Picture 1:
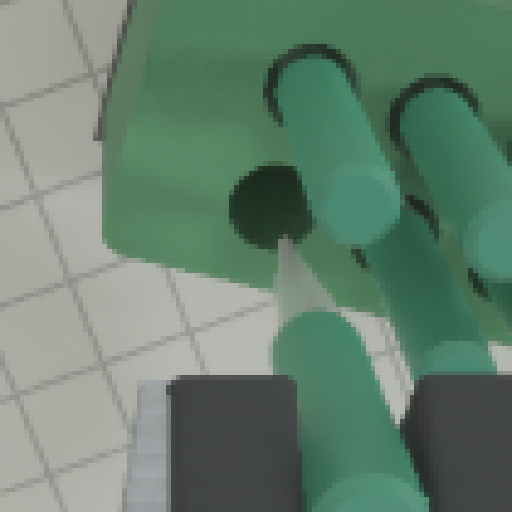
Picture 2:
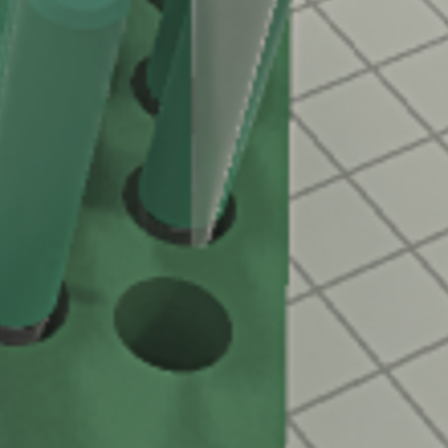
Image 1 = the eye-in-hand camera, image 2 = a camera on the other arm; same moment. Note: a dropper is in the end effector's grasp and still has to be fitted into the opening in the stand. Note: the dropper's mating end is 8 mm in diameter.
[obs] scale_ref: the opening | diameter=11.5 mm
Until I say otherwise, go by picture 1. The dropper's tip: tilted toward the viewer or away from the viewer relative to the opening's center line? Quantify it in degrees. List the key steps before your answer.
If it were straight, the dropper would be seen about 23° from end-on
It's seen about 16° from end-on
Its rear end leans 23 - 16 = 7° toward the viewer, so its tip points away from the viewer
=> away, 7°
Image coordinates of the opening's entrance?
(274, 207)
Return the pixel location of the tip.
(284, 243)
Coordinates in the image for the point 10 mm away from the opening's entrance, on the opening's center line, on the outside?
(282, 238)
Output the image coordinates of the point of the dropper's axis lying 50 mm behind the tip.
(329, 394)
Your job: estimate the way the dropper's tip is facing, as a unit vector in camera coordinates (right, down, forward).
[-0.02, -0.24, 0.97]
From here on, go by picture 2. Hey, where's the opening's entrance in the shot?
(173, 324)
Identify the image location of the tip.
(199, 241)
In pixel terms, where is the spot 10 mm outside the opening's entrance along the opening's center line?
(195, 255)
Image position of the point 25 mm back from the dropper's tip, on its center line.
(226, 45)
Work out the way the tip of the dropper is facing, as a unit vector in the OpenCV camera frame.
[-0.06, 0.52, 0.85]
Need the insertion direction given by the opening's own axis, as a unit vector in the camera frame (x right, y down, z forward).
[-0.19, 0.55, 0.81]
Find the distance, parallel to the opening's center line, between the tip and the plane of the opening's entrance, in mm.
11.8 mm
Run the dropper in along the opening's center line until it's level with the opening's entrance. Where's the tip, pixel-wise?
(172, 323)
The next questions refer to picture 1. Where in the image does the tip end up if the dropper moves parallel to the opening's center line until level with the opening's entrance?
(275, 207)
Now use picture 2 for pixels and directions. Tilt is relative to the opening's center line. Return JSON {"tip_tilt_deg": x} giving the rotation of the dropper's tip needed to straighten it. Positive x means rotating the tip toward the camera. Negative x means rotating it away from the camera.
{"tip_tilt_deg": 5}
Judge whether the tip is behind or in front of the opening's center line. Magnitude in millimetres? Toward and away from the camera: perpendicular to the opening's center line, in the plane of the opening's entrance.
0.0 mm
